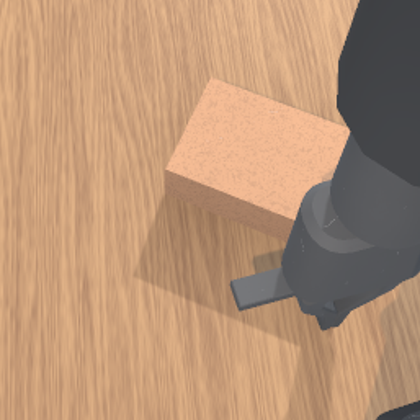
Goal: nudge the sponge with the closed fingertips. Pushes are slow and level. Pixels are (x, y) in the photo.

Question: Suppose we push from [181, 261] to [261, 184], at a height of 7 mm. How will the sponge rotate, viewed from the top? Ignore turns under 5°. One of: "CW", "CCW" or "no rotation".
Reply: no rotation
